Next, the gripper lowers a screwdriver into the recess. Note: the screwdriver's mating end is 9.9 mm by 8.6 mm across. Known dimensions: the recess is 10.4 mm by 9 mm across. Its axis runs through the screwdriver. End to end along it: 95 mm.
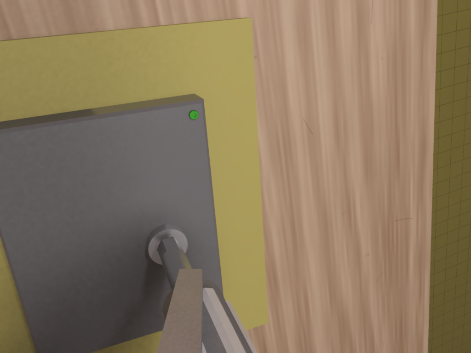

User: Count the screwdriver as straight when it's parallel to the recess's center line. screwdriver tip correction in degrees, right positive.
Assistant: -2

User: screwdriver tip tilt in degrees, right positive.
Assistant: 2

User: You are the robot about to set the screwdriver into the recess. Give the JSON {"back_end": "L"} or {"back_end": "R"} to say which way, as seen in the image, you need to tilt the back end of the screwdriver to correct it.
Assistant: {"back_end": "R"}

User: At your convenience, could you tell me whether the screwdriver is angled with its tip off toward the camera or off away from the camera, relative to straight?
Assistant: Toward

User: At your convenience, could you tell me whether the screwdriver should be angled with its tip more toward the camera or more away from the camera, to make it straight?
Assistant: Away

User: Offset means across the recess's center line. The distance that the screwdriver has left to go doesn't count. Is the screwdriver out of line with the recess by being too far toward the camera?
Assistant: Yes

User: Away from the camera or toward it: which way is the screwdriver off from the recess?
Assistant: toward

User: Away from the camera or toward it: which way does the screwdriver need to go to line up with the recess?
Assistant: away
